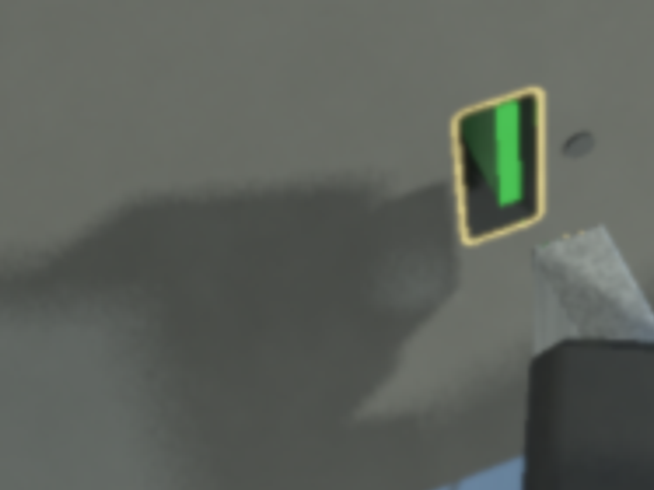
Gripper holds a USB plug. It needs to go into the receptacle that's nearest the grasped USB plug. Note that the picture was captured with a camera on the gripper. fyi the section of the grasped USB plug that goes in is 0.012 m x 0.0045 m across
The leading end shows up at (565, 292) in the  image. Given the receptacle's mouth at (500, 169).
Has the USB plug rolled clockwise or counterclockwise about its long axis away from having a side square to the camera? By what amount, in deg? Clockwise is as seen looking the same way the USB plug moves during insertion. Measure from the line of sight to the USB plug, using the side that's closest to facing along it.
clockwise, 16°

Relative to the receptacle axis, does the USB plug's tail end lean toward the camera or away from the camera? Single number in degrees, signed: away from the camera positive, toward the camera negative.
0

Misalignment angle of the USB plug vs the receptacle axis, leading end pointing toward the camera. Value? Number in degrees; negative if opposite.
0

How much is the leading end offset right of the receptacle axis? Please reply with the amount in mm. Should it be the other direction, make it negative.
-0.1
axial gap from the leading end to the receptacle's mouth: 10.0 mm
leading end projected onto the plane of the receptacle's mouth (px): (498, 168)
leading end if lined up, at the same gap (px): (567, 293)
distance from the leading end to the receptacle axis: 0.2 mm
